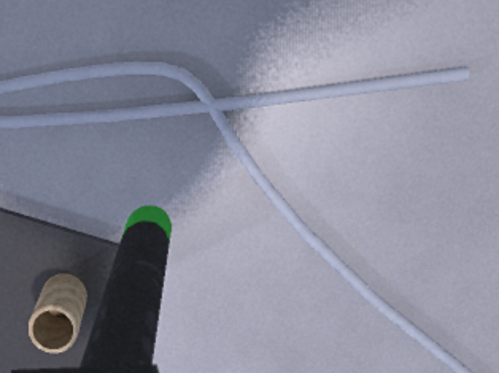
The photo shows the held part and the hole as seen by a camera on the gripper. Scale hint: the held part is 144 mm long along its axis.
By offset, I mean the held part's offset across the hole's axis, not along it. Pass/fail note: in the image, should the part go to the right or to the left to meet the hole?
To the left
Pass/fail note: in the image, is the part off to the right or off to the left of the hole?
Off to the right
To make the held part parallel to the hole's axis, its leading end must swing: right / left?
left
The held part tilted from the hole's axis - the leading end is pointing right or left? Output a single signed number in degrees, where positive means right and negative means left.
2
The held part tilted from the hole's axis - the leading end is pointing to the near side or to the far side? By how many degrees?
0 degrees
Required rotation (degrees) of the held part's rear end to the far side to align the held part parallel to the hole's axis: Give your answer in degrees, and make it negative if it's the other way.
0
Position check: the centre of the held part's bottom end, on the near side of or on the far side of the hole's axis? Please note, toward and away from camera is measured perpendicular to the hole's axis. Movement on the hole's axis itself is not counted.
near side
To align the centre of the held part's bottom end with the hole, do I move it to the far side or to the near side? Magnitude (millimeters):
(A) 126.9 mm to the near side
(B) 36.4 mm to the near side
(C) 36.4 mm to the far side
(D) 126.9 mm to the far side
C
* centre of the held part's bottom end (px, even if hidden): (148, 228)
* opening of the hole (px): (52, 330)
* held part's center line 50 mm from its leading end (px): (130, 304)
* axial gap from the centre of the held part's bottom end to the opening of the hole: 15.5 mm
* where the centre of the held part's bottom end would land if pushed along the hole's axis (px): (150, 210)
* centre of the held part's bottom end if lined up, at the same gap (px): (45, 352)
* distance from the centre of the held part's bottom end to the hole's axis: 40.3 mm
